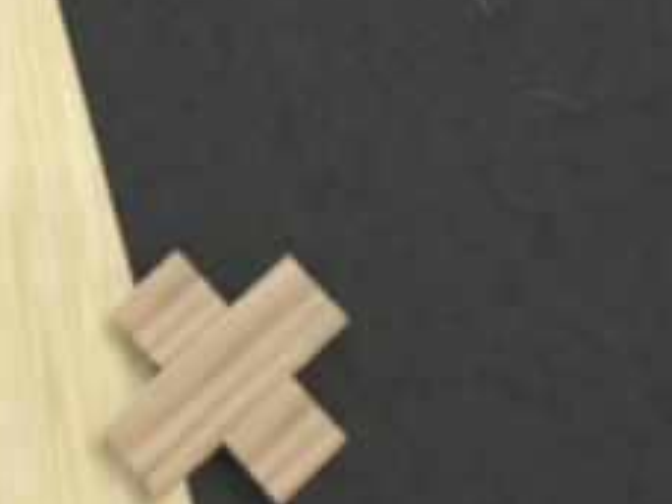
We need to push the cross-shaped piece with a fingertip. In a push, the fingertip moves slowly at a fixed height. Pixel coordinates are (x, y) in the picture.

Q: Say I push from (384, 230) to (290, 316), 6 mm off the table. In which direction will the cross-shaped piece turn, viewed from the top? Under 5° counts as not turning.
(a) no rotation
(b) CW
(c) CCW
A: a
